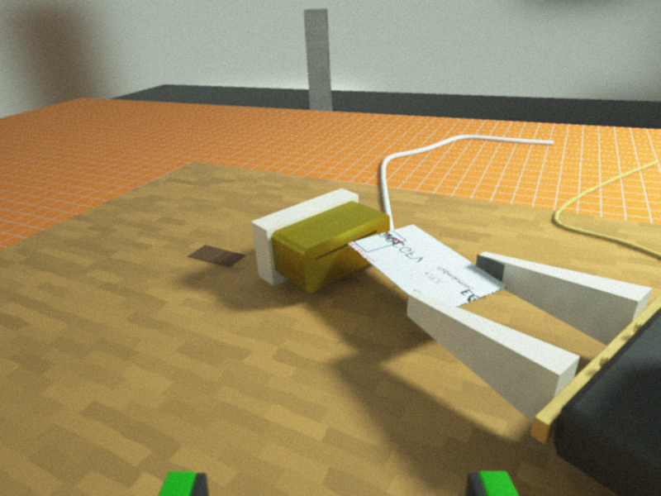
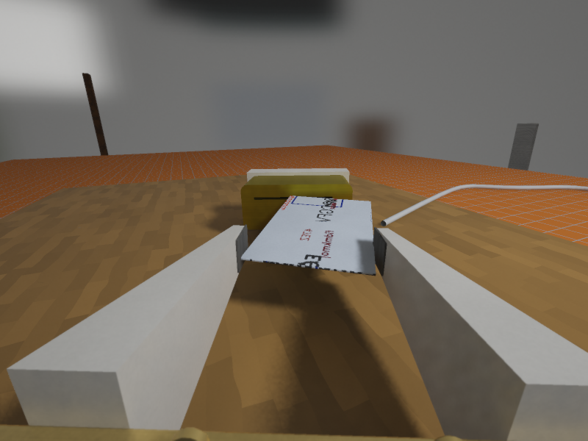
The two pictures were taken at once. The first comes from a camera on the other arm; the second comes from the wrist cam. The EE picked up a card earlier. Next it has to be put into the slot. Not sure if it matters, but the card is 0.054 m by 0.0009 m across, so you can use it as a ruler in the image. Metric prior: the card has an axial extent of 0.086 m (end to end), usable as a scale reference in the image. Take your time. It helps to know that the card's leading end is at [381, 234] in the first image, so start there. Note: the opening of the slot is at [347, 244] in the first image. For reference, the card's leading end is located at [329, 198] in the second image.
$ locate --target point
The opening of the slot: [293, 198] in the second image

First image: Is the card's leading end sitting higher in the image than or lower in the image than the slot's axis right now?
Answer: Higher
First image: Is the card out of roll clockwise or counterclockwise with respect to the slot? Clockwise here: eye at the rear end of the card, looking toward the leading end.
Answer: Clockwise
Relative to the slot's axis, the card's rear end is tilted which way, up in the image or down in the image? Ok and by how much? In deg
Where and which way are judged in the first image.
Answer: Down, 9°
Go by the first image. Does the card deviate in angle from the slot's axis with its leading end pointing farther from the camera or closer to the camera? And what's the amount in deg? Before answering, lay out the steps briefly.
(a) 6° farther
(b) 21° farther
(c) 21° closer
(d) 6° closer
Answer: If it were straight, the card would be seen about 52° from end-on
It's seen about 46° from end-on
Its rear end leans 52 - 46 = 6° closer to the camera, so its leading end points farther from the camera
So: a
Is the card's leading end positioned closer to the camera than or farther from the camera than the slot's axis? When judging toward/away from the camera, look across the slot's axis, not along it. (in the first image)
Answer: Farther
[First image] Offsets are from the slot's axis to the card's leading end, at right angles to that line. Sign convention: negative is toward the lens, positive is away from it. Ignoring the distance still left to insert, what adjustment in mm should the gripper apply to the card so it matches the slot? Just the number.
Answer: -19.1
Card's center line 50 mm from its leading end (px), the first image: [429, 269]
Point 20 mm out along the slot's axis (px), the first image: [368, 254]
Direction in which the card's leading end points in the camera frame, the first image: [-0.49, -0.44, 0.75]
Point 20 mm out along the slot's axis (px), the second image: [291, 206]
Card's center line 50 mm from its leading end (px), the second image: [318, 229]
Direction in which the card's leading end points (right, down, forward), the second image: [0.21, -0.36, 0.91]
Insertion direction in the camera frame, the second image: [0.02, -0.31, 0.95]
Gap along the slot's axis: 7.1 mm
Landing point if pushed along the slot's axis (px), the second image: [328, 196]
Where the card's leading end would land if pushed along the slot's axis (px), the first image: [374, 230]
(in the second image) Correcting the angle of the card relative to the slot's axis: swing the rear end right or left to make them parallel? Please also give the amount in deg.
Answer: Right, 11°
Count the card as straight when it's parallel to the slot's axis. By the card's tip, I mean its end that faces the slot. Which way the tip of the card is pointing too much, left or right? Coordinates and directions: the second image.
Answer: It points too much to the right.
